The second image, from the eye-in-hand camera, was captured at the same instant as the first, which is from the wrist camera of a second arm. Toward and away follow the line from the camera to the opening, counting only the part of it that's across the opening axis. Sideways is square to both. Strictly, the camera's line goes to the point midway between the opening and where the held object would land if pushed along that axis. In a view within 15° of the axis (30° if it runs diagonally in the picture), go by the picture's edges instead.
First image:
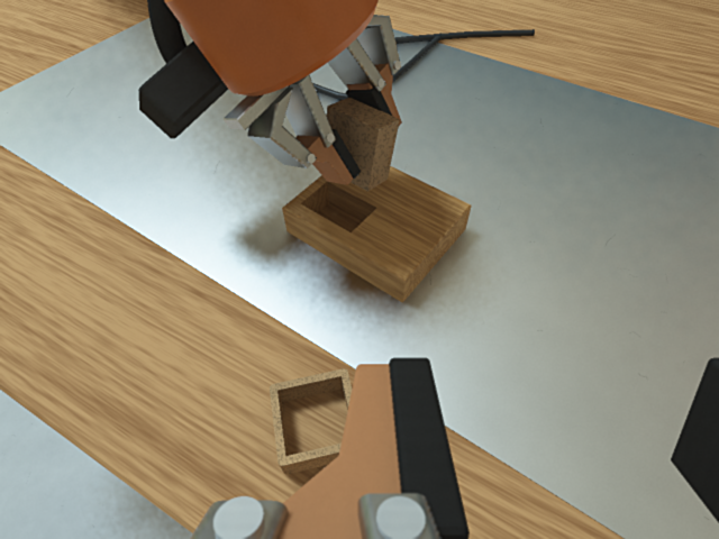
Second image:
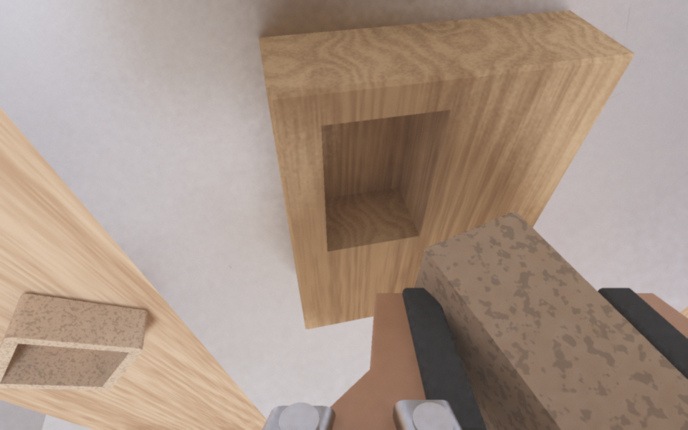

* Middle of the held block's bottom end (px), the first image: (354, 173)
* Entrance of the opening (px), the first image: (338, 205)
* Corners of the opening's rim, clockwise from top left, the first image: (300, 203), (327, 181), (377, 207), (350, 232)
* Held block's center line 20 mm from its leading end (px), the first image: (359, 141)
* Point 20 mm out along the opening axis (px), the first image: (336, 180)
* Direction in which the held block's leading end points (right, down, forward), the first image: [-0.14, 0.73, 0.67]
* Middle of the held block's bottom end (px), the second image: (450, 278)
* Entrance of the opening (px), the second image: (379, 191)
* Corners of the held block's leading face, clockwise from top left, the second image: (424, 247), (514, 210), (467, 299), (400, 332)
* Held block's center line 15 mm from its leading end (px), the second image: (498, 342)
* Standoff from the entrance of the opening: 22.1 mm
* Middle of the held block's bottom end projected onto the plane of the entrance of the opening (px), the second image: (415, 202)
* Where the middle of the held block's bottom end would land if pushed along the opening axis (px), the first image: (355, 201)

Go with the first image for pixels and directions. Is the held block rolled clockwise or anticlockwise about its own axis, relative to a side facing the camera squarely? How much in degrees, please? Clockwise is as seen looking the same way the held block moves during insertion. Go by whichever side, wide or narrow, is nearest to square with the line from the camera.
33 degrees clockwise

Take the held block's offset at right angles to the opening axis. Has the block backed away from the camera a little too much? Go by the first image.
Yes

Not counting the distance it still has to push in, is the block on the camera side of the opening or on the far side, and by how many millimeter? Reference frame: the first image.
On the far side, 3.3 mm.

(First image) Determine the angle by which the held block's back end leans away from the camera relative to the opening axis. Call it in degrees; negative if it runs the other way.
10

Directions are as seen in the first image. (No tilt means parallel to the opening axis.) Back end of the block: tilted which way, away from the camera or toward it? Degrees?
Away from the camera, 10°

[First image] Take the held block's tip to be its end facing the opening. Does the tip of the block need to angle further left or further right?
Further right

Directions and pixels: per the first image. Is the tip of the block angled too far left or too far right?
Too far left
